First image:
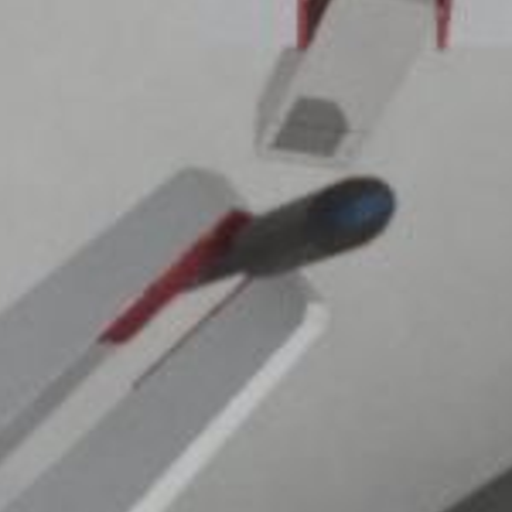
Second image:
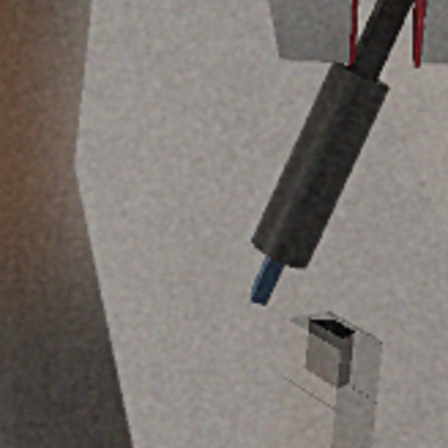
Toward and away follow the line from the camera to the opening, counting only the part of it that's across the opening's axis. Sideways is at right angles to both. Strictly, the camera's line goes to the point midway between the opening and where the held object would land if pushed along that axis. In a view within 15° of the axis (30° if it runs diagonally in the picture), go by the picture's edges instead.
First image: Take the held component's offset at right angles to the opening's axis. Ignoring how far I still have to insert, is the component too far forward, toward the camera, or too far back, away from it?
It's too far forward.
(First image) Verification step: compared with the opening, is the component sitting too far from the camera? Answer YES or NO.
NO
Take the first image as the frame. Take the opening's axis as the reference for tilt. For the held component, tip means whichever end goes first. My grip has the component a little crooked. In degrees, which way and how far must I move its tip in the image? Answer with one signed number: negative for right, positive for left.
14.3°
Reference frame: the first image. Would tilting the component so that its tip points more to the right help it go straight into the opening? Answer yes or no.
no
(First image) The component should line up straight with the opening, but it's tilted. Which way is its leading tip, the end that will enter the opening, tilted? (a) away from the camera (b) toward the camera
b
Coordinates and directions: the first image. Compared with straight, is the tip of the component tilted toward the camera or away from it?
The tip is tilted 14.2° toward the camera.
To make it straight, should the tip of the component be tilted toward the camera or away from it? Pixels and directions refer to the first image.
The tip should be tilted 14.2° away from the camera.
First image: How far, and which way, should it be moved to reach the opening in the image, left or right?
7.8 mm left
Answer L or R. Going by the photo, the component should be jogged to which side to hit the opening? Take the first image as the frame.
L
